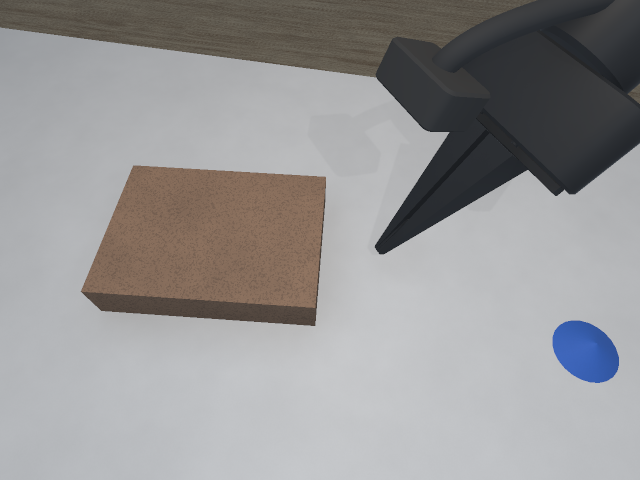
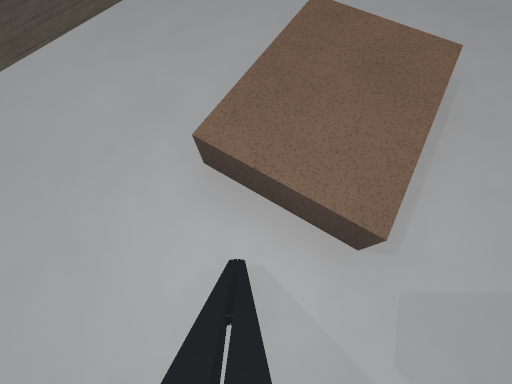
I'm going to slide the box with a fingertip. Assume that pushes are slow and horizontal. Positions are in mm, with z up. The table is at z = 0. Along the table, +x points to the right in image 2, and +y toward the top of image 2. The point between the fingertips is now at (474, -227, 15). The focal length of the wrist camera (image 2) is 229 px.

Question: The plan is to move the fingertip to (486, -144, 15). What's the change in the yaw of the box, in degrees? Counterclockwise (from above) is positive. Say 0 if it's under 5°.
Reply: -12

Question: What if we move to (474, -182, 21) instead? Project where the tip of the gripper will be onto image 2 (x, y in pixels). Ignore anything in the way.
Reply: (239, 183)

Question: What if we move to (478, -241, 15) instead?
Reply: (244, 290)

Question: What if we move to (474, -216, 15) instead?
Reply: (238, 241)

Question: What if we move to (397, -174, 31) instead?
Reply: (103, 162)
